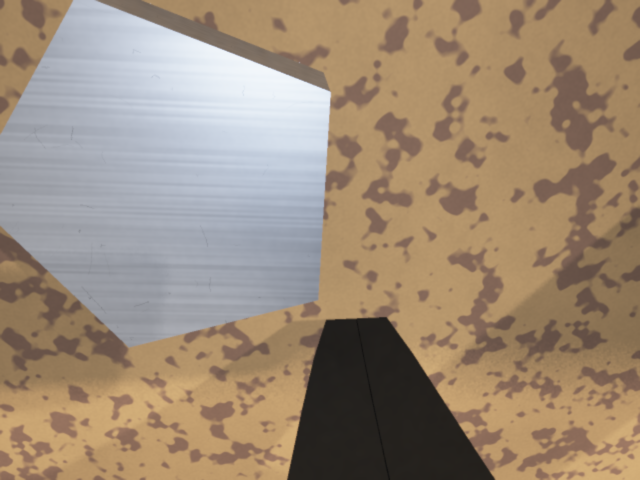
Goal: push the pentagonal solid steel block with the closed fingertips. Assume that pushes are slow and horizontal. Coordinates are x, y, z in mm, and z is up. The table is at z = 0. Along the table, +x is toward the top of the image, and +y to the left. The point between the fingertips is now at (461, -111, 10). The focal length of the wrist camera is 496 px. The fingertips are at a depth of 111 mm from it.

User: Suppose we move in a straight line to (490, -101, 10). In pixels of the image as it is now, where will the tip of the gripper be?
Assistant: (305, 214)

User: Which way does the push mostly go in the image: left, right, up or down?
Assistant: up

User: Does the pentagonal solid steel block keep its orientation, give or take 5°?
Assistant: No

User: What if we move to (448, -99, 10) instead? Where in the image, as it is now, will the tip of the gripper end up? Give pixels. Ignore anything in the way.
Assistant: (300, 380)
